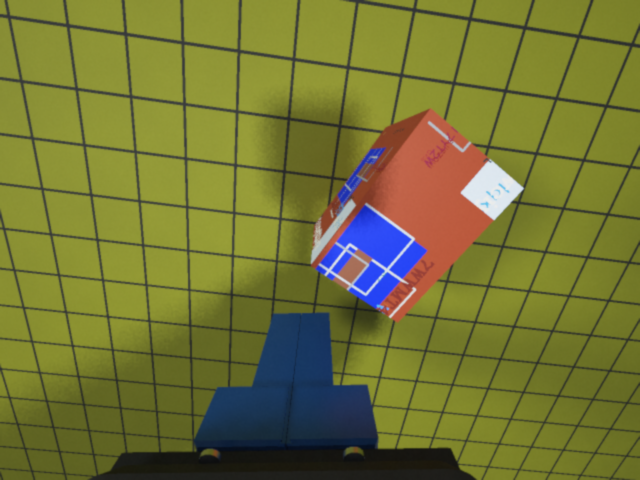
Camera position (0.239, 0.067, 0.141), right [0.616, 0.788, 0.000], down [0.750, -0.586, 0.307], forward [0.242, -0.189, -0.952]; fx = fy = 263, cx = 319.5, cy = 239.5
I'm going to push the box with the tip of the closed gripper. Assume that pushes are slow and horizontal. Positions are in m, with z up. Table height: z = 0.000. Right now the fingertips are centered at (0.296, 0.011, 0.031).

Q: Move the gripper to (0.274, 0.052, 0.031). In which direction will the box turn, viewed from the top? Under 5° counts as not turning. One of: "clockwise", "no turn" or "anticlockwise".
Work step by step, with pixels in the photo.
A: The push goes from (302, 326) to (342, 243).
In the photo, it goes mostly up.
The center of mass is at (390, 212).
The push's line passes left of the center of mass.
Pushing up, left of the center of mass, turns it clockwise.
Answer: clockwise
